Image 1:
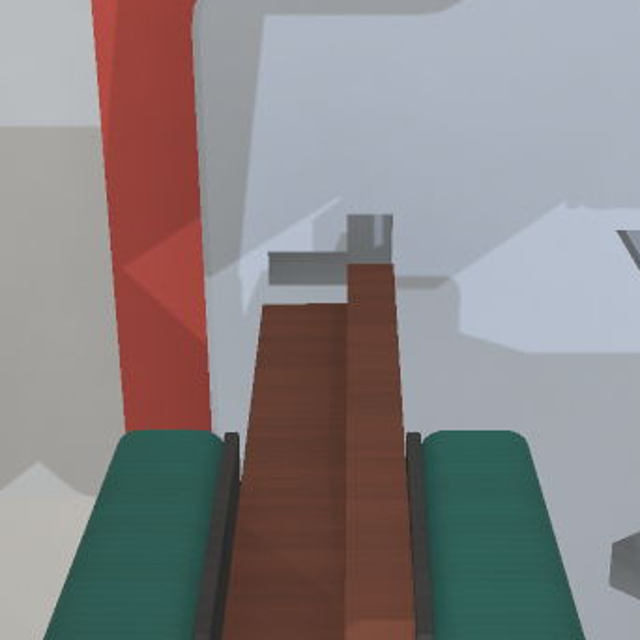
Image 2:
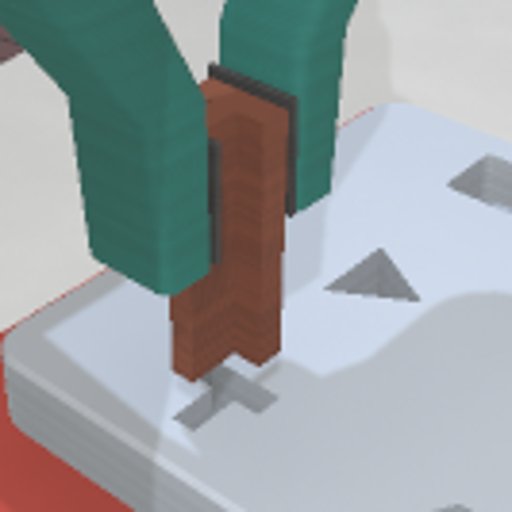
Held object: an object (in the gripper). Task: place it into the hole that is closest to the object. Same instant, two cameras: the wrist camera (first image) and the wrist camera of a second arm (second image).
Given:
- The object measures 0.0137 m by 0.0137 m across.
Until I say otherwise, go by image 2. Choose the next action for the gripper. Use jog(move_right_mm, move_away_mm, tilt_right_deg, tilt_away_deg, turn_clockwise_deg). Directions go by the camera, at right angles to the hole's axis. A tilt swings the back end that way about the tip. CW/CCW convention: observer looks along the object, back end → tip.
jog(0.0, 0.0, 0, 0, 0)
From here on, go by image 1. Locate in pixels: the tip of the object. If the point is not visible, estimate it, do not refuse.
(328, 320)
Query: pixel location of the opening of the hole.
(330, 268)
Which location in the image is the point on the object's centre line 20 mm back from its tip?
(323, 467)
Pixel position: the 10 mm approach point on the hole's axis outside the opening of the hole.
(327, 325)
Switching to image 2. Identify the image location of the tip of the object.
(214, 354)
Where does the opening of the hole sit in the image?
(214, 400)
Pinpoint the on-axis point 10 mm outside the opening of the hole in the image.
(214, 349)
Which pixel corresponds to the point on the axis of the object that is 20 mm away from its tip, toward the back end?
(214, 242)
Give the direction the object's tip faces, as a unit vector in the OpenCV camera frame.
[-0.02, 0.84, 0.54]
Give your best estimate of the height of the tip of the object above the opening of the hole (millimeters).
9
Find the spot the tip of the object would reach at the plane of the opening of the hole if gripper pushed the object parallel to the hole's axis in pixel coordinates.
(214, 400)
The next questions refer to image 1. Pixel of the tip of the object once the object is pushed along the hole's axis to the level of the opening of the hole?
(330, 268)
